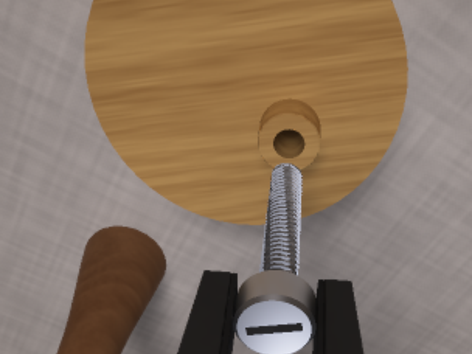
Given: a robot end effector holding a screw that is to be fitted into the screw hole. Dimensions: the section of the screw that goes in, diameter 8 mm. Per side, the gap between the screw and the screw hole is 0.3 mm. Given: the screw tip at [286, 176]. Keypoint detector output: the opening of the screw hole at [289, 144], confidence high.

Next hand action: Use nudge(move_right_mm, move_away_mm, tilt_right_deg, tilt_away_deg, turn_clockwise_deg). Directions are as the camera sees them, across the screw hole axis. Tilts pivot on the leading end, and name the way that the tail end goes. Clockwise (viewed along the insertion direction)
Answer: nudge(0.0, 0.3, 0, 0, 0)
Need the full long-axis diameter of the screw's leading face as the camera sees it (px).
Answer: 30 px
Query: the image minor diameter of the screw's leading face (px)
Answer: 27 px
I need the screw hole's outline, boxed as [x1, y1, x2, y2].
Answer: [273, 129, 304, 158]
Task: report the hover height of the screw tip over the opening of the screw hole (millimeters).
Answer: 18.8 mm
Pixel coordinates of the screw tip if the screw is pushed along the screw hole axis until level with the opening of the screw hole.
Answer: [289, 143]
